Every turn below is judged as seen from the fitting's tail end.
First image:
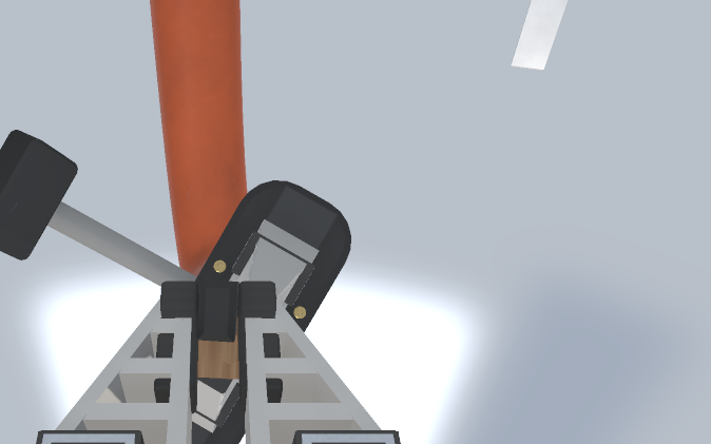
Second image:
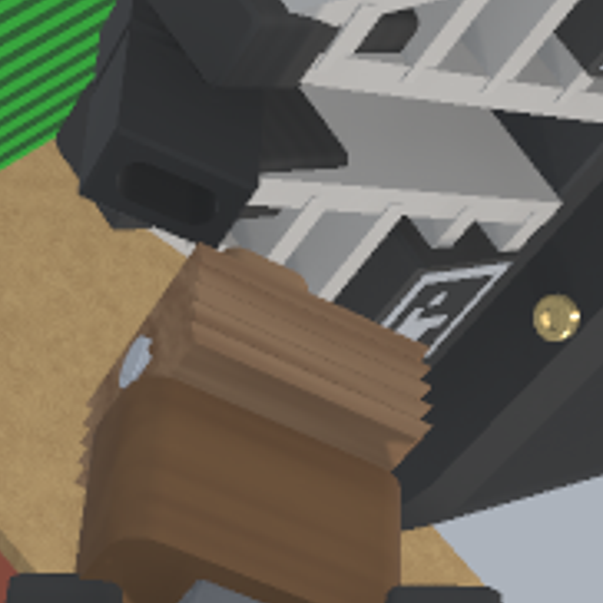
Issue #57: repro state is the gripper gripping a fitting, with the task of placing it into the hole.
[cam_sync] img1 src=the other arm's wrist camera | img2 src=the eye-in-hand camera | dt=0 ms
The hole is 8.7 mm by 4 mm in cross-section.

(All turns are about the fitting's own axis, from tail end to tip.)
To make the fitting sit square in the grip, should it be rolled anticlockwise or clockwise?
anticlockwise
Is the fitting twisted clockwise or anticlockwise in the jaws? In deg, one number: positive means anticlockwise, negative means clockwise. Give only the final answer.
-28.0
